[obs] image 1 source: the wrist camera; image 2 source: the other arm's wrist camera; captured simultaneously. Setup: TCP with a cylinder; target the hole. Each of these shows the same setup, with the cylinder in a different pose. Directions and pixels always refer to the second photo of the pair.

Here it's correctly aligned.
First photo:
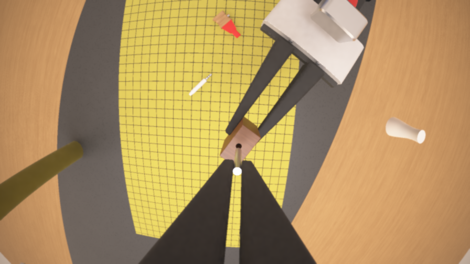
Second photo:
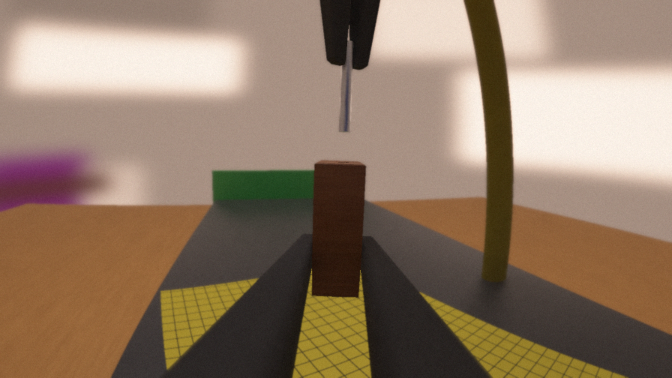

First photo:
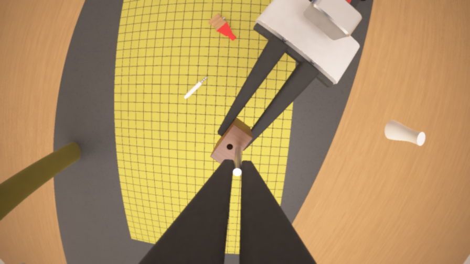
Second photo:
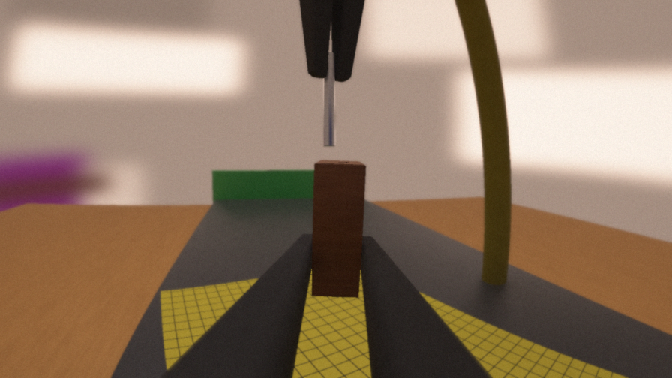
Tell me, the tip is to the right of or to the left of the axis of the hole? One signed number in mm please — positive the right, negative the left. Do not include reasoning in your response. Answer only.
-6

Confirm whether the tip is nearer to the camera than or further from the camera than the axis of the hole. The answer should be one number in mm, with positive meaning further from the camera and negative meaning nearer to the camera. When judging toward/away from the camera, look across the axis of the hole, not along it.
-4

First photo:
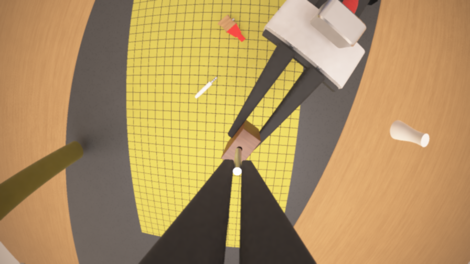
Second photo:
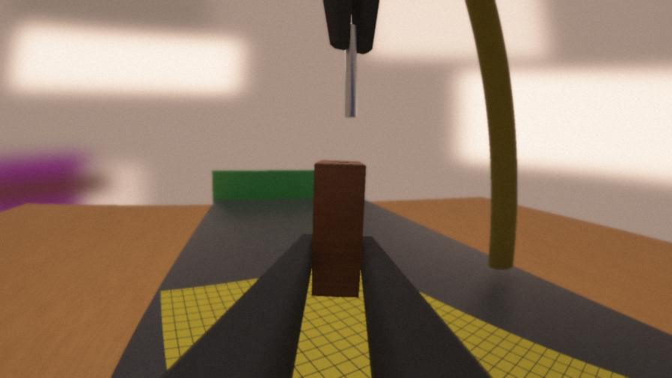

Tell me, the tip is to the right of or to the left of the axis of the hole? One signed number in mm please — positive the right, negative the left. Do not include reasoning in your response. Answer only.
2

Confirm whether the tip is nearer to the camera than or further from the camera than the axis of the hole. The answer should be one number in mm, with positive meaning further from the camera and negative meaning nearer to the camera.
-3

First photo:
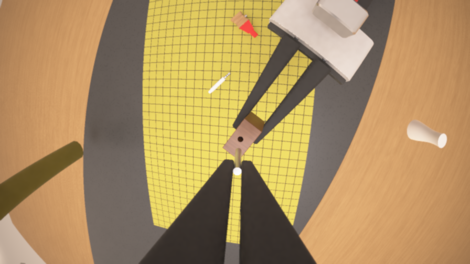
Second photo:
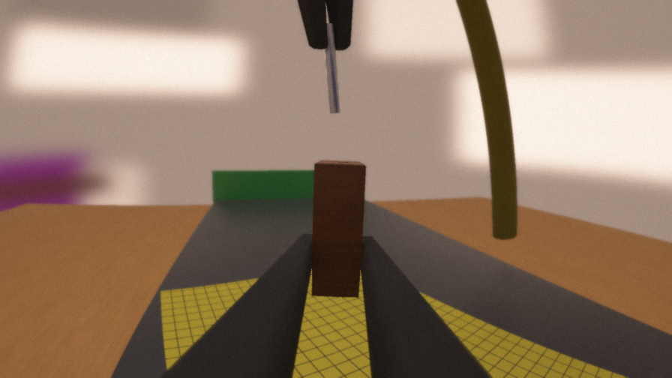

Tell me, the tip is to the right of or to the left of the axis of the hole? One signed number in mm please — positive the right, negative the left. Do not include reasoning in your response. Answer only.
-4

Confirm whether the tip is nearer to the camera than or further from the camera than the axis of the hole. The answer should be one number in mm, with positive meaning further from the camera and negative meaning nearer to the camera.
2

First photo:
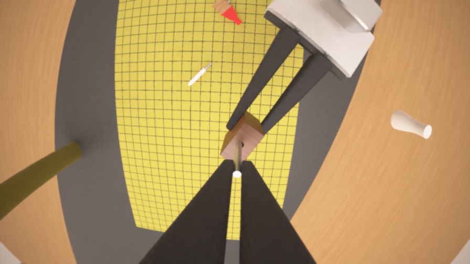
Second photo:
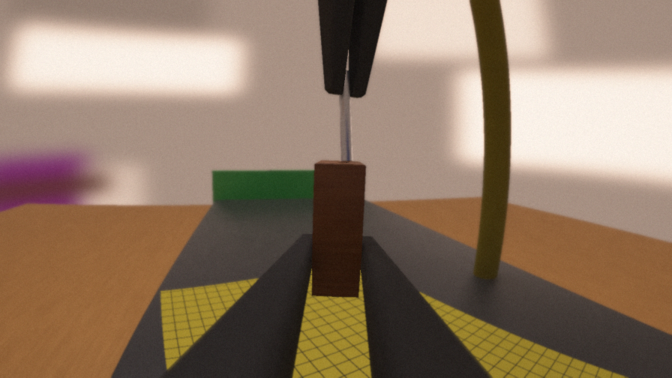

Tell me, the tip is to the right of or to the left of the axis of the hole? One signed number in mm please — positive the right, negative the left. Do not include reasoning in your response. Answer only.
1

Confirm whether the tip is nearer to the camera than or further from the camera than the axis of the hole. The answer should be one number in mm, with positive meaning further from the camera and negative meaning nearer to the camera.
0
